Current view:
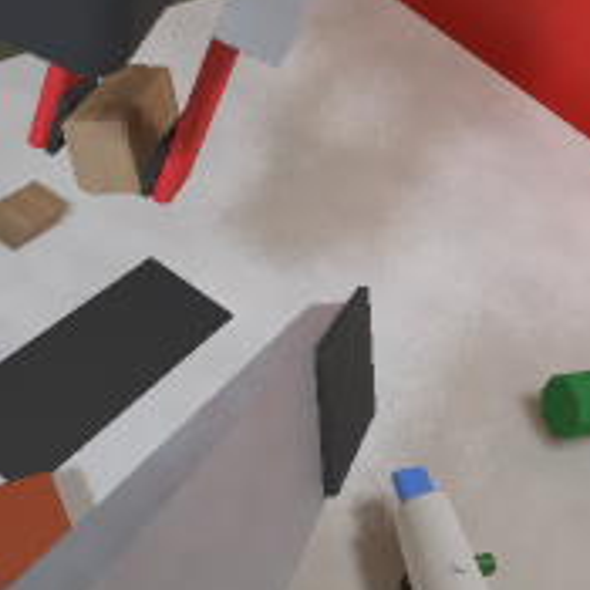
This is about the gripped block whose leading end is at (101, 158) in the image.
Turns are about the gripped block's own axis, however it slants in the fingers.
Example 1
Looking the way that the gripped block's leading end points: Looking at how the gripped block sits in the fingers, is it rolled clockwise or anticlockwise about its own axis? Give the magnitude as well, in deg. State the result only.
clockwise, 28°
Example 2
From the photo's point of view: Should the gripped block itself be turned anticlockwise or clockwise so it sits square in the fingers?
clockwise
